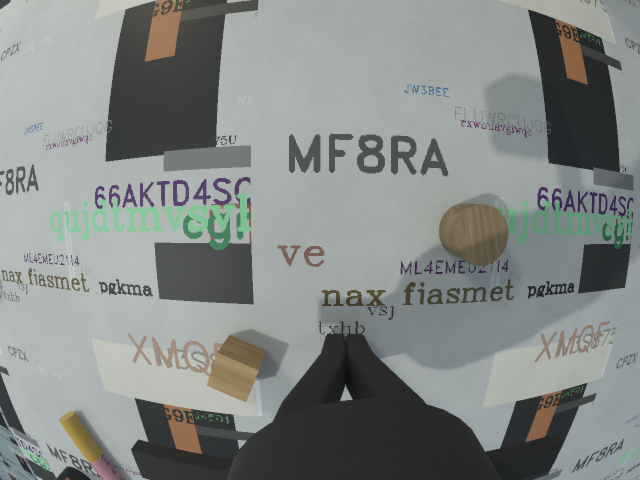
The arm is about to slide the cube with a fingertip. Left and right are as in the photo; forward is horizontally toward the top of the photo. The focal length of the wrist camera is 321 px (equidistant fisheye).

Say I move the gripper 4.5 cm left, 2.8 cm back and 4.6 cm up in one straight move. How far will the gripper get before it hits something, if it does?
All the way

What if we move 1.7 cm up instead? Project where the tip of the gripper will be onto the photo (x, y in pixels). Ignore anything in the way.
(346, 370)
